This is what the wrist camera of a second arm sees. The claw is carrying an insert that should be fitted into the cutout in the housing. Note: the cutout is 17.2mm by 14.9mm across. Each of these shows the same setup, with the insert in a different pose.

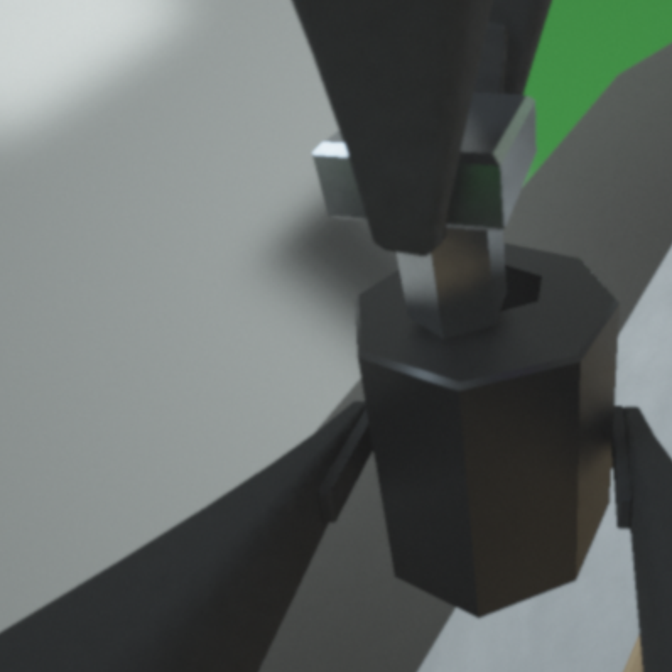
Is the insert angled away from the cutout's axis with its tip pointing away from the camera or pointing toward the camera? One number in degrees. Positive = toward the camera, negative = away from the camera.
-9

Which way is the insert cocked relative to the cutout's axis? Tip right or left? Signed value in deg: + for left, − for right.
-2

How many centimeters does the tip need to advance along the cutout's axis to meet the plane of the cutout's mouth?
0.1 cm

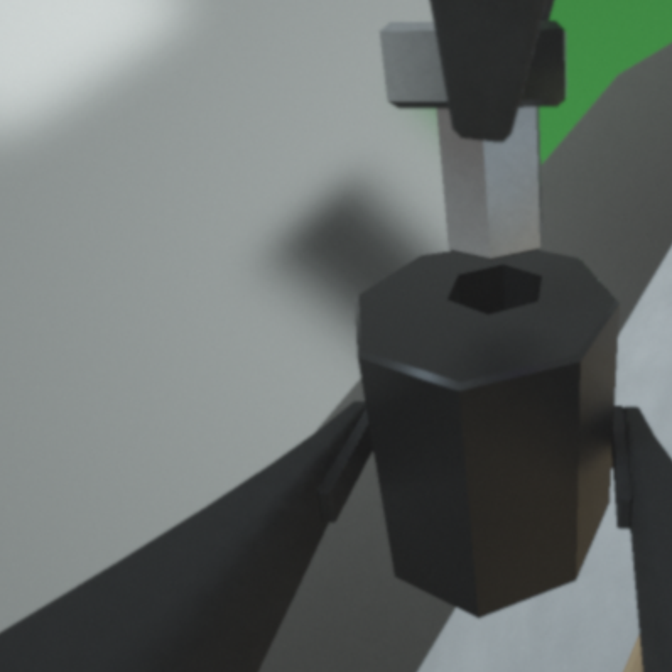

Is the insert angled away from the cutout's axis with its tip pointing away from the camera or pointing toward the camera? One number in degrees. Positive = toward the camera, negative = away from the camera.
5

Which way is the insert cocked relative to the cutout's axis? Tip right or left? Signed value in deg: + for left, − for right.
-1

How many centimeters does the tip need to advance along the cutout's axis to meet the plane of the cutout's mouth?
1.1 cm

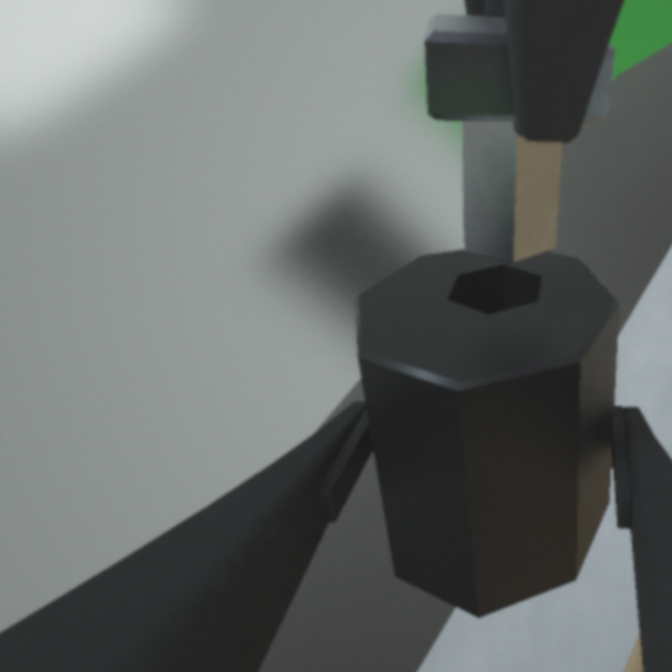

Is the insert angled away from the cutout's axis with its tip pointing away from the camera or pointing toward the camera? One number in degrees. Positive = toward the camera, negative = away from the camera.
-3

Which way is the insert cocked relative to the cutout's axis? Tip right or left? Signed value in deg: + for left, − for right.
3

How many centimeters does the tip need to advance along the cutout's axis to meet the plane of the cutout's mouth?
1.2 cm
